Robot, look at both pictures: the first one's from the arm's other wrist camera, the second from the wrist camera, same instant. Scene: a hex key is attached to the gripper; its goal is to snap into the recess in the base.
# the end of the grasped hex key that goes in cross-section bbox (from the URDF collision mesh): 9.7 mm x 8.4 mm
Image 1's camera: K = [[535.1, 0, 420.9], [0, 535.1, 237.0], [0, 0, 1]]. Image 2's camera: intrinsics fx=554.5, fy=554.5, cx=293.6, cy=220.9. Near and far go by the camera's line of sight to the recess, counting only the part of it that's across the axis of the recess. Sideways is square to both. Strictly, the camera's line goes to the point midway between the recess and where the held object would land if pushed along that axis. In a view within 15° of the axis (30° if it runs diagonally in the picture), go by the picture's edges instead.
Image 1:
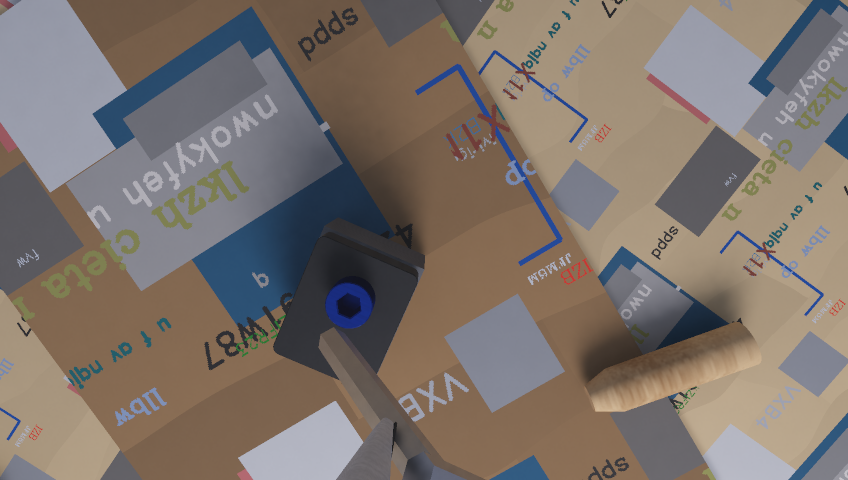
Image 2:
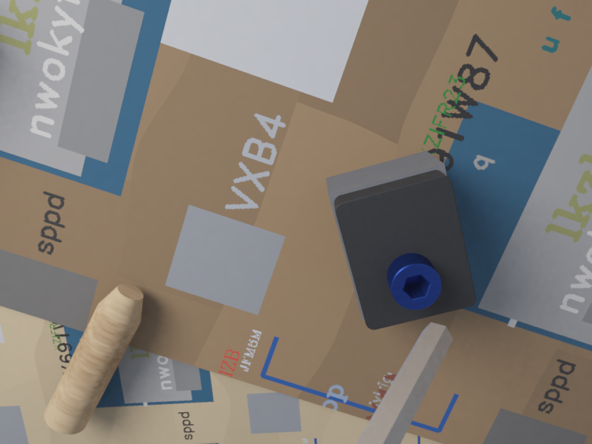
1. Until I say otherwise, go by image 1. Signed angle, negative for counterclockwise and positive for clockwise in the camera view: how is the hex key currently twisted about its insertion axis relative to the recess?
16°
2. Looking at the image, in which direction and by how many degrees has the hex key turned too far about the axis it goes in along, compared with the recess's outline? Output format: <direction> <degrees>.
clockwise 16
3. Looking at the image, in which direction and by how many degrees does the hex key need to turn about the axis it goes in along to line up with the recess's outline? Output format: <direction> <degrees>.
counterclockwise 16
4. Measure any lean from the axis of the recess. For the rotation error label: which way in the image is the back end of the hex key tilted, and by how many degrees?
Right, 30°
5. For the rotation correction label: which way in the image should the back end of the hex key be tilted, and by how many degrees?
Left, 30°
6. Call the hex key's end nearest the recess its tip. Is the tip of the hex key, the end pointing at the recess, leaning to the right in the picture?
No
